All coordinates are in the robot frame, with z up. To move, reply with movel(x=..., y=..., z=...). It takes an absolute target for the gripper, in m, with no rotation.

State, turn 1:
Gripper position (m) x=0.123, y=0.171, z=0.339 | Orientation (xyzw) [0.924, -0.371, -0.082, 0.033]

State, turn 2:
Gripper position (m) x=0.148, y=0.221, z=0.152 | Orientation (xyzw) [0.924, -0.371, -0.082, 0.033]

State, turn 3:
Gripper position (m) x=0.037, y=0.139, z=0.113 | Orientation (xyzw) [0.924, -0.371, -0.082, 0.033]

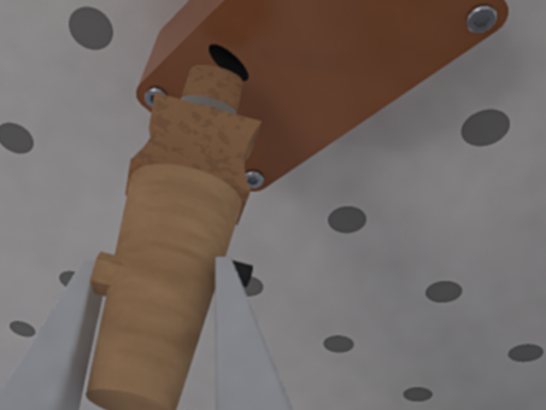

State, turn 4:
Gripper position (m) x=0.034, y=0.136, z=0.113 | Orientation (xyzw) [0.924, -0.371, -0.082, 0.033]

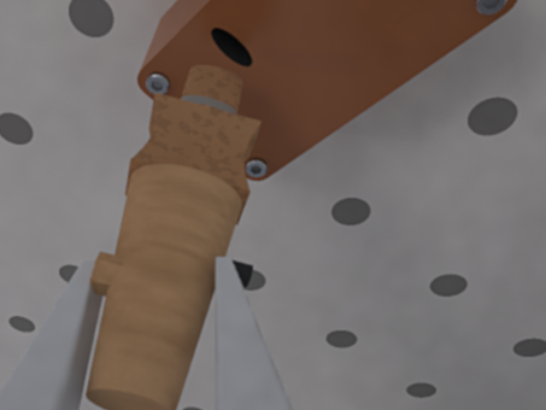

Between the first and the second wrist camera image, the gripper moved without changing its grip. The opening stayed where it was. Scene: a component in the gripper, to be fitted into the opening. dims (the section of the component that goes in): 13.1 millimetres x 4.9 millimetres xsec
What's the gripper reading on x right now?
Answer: 0.034 m
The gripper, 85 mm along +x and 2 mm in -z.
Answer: movel(x=0.119, y=0.136, z=0.111)
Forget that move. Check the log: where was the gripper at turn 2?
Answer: x=0.148, y=0.221, z=0.152
